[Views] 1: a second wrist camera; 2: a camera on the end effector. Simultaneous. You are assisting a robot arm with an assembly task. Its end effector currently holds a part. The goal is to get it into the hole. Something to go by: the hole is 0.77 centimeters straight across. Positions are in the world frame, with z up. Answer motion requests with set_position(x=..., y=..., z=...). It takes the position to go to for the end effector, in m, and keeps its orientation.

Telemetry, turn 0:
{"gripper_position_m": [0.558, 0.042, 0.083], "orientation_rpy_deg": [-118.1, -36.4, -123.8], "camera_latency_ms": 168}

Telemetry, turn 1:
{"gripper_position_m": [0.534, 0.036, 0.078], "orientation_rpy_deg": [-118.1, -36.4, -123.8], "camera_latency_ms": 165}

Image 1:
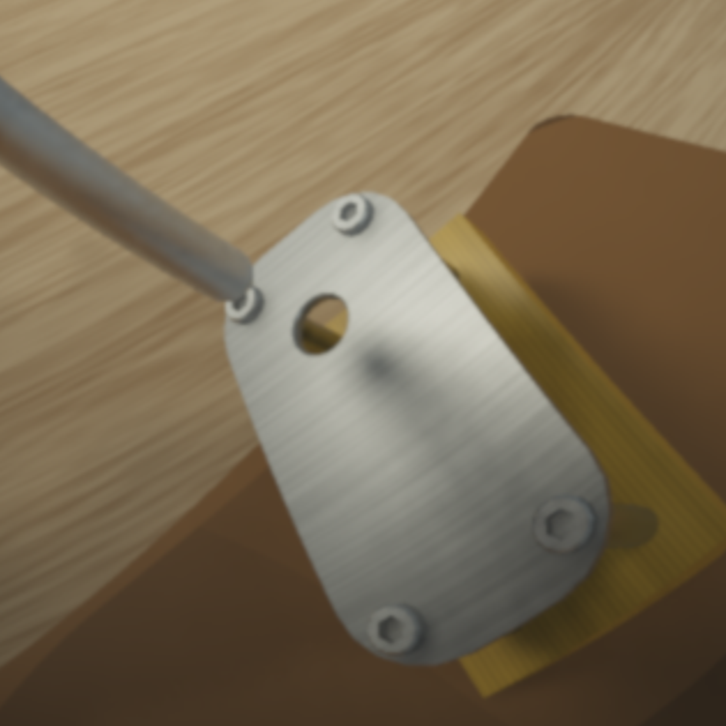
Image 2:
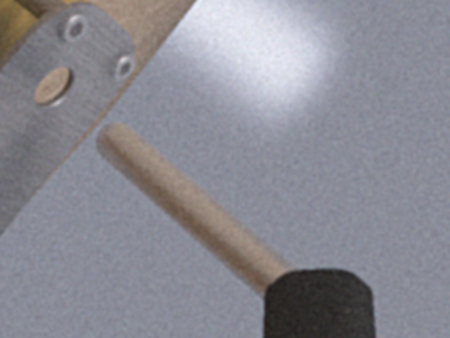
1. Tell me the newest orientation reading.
[-118.1, -36.4, -123.8]
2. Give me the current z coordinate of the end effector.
0.078 m
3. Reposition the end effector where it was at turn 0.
set_position(x=0.558, y=0.042, z=0.083)
